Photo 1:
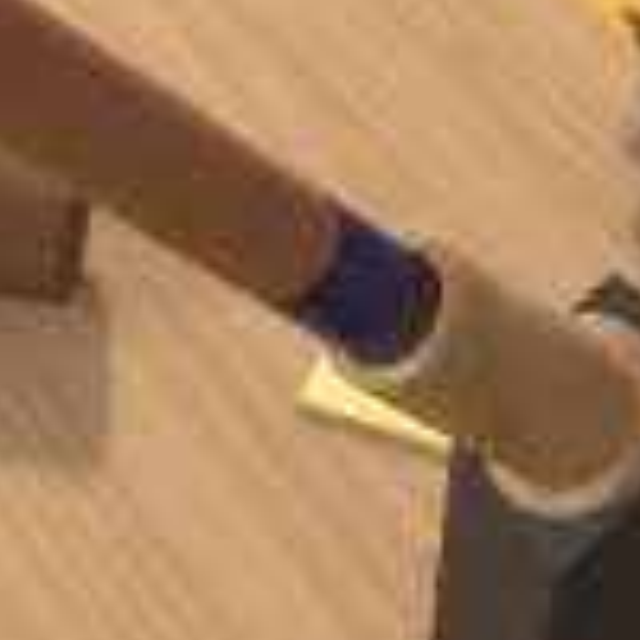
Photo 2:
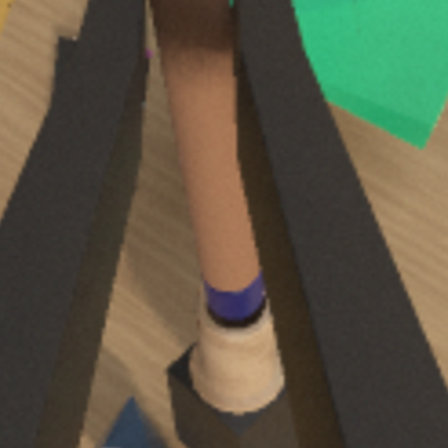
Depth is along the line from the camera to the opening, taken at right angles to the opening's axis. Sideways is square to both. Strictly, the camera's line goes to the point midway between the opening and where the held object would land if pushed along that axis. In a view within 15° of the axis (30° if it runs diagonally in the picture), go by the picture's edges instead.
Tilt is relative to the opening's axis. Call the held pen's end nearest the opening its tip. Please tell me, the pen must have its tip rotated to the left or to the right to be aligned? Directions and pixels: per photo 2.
To the left.
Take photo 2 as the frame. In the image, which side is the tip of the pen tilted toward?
Right
